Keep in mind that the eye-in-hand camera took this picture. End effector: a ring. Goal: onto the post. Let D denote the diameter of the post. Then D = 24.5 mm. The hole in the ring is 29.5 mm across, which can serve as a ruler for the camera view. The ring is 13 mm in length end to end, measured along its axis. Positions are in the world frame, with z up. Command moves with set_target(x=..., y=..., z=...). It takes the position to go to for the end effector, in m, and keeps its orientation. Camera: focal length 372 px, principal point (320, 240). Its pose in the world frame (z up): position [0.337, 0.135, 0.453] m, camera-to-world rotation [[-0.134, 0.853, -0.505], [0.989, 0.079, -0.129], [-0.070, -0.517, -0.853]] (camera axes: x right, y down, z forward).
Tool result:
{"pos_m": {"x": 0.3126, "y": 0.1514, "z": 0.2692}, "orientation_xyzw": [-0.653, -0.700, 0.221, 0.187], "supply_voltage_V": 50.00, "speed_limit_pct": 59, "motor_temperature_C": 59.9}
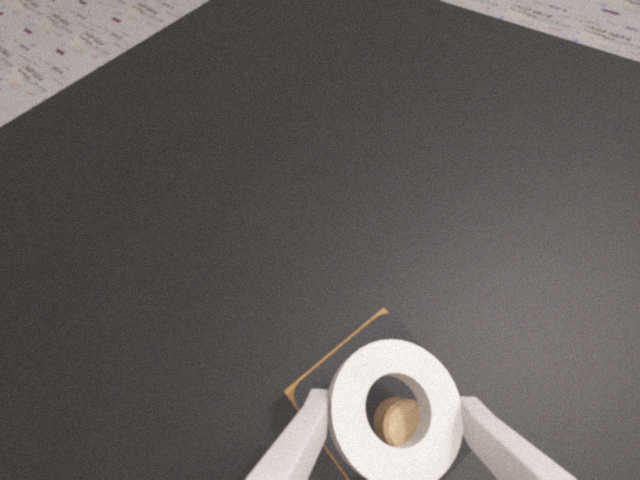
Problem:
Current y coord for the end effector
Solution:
0.1514

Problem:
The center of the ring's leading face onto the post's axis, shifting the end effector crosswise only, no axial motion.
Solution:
set_target(x=0.3190, y=0.1634, z=0.2659)
